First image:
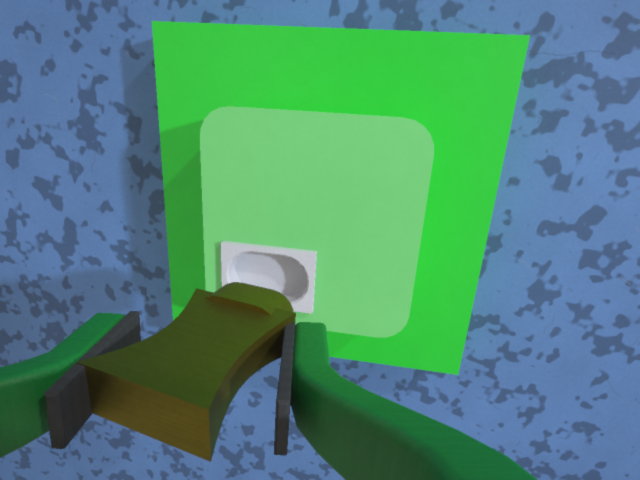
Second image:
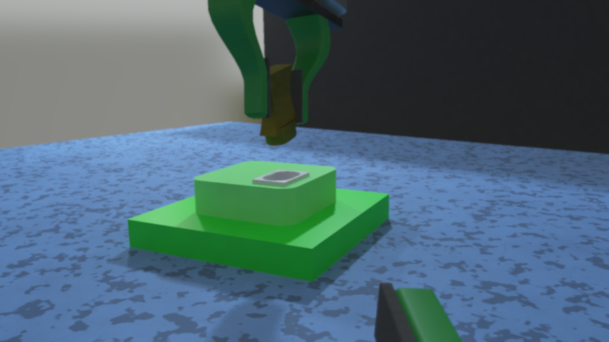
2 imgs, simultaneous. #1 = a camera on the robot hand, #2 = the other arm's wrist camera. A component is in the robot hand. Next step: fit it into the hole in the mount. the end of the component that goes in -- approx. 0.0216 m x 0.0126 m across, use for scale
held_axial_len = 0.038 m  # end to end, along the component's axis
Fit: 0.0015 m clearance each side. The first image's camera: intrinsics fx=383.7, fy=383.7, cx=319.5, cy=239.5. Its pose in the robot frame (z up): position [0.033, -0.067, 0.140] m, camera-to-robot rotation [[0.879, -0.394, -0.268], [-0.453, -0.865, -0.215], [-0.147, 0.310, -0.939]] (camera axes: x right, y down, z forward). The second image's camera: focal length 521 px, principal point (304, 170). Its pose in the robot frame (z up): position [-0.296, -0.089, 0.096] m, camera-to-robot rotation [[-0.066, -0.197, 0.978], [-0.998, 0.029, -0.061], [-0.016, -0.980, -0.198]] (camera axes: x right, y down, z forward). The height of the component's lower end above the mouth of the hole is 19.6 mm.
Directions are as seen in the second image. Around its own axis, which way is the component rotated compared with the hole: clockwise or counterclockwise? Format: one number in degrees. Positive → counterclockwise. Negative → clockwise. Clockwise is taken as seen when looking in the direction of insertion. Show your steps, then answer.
Across its leading end, its midline runs from (272, 138) to (291, 139)
Matched to the hole, that would run from (272, 138) to (291, 139)
So it's rolled about 0°
So: 0

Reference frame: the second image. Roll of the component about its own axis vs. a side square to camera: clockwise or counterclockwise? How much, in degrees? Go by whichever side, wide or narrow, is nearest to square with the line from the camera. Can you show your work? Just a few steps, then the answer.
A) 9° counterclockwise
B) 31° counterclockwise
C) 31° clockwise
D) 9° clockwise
Across its leading end, its midline runs from (272, 138) to (291, 139)
Square to the camera, that would run from (270, 140) to (292, 137)
So it's rolled about 31° clockwise
So: C

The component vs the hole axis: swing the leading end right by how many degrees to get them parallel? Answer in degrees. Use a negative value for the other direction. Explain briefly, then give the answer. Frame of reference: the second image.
Leading end at (281, 139)
30 mm back along its center line: (274, 85)
If it were straight, that would be at (280, 83)
The difference has a component of 5.9 px left
At about 1.89 px/mm, that's 5.9 / 1.89 = 3.1 mm
Its back end leans asin(3.1 / 30) = 6° that way, so its leading end points right
So: -6

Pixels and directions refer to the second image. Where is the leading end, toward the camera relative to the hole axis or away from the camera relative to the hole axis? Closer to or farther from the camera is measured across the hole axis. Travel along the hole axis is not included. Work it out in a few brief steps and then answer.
The second image: leading end at (281, 139), hole at (281, 175)
The first image: leading end at (257, 307), hole at (267, 278)
Let g be the gap along the axis, d the offset away from the second image's camera, and s the offset to the right in the second image
s ≈ 0.5 mm
In the second image it looks 19.8 mm out along the axis: 0.98 g + 0.21 d = 19.8
In the first image it looks 7.3 mm out along the axis: 0.48 g - 0.76 d + 0.44 s = 7.3
Solving: g = 19.6 mm, d = 3.0 mm
So: Away

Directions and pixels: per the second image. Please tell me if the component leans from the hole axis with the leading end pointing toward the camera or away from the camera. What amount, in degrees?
Away, 10°

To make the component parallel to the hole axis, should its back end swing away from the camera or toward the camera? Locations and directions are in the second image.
Away

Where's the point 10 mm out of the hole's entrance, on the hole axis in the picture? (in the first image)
(257, 293)

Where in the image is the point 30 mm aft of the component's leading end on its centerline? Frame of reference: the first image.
(175, 379)

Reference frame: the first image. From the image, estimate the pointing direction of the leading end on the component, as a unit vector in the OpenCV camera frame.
[0.35, -0.28, 0.89]

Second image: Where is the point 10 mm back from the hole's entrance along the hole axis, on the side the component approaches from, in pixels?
(281, 157)

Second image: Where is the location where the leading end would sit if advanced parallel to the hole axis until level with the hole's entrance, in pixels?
(282, 174)

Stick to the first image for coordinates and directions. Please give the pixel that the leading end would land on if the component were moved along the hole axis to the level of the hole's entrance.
(276, 276)
